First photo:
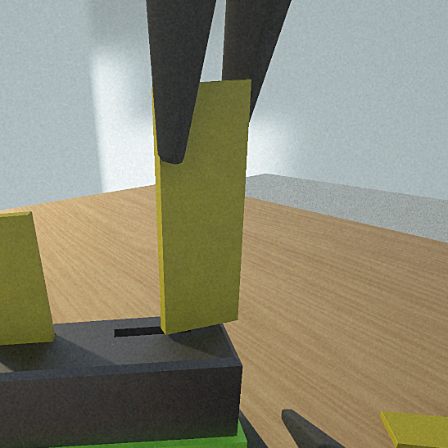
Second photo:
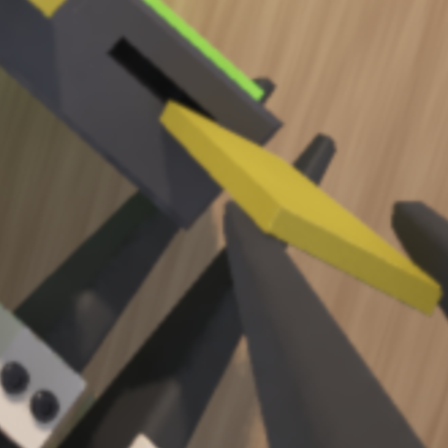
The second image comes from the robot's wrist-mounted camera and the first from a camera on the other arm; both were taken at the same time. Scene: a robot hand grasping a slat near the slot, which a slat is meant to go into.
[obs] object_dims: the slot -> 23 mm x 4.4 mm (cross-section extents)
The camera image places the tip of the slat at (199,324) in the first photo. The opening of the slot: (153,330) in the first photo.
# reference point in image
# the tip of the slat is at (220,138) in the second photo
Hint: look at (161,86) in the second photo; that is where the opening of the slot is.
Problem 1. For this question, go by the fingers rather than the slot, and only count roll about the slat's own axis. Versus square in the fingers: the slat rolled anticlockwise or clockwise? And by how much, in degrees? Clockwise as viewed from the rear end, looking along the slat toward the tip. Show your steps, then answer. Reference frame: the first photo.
Across its tip, its midline runs from (163,332) to (234,317)
Square in the fingers, that would run from (174,340) to (222,311)
So it's rolled about 27° clockwise
Answer: 27 degrees clockwise
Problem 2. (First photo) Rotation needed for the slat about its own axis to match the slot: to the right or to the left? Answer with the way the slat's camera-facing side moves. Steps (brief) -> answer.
Across its tip, its midline runs from (163,332) to (234,317)
Matched to the slot, that would run from (161,327) to (238,322)
So it's rolled about 14° to the right
Answer: Left
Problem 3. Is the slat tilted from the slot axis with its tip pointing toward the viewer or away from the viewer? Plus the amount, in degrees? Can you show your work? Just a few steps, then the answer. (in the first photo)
Tip at (199,324)
50 mm back along its center line: (201,140)
If it were straight, that would be at (202,140)
The difference has a component of 0.9 px away from the viewer
At about 0.47 px/mm, that's 0.9 / 0.47 = 1.9 mm
Its rear end leans asin(1.9 / 50) = 2° that way, so its tip points toward the viewer
Answer: 2 degrees toward
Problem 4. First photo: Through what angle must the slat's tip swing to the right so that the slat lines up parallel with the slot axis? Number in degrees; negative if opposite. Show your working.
Tip at (199,324)
50 mm back along its center line: (201,140)
If it were straight, that would be at (202,140)
The difference has a component of 1.0 px to the left
At about 4.35 px/mm, that's 1.0 / 4.35 = 0.2 mm
Its rear end leans asin(0.2 / 50) = 0° that way
Answer: 0
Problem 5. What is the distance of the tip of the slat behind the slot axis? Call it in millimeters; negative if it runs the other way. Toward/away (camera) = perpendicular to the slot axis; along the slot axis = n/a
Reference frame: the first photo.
1.7
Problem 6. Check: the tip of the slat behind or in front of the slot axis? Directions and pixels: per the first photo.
Behind
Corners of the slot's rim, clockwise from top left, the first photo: (114,329), (190,324), (193,331), (114,337)
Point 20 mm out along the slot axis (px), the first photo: (149,267)
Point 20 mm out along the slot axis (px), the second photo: (184,113)
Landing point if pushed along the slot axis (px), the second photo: (218,137)
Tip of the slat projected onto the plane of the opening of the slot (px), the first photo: (199,327)
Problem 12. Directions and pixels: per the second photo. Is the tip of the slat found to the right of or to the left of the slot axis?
Right
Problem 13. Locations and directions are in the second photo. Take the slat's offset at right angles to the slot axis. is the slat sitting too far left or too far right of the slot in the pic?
too far right
